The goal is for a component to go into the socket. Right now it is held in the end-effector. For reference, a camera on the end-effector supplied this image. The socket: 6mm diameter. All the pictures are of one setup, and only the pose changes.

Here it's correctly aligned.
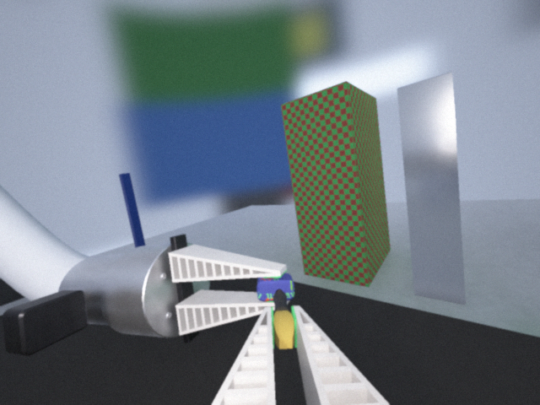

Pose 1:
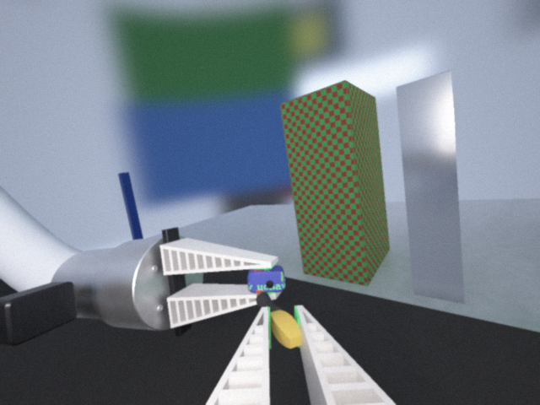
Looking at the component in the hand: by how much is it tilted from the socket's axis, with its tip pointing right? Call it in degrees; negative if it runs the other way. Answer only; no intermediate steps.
-21
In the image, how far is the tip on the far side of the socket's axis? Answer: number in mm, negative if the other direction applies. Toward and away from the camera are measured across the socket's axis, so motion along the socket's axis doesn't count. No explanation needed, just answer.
7
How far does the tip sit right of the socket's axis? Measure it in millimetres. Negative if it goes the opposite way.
-7
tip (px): (259, 295)
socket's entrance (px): (269, 284)
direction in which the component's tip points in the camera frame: [-0.39, -0.02, 0.92]

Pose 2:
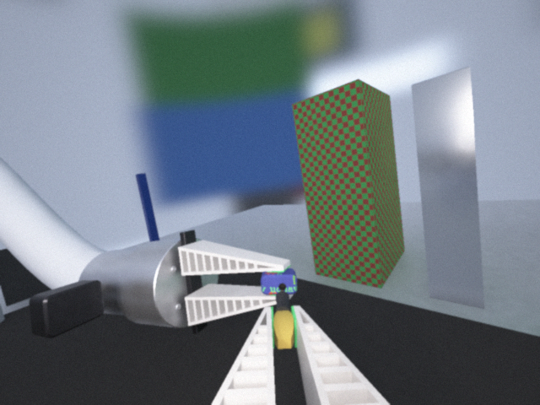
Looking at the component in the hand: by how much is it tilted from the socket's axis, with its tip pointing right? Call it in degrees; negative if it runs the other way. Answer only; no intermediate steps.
0
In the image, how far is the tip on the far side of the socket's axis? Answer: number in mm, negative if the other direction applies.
2
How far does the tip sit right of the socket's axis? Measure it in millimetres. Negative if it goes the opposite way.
0
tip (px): (282, 294)
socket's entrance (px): (282, 287)
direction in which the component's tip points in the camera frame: [0.01, -0.01, 1.00]
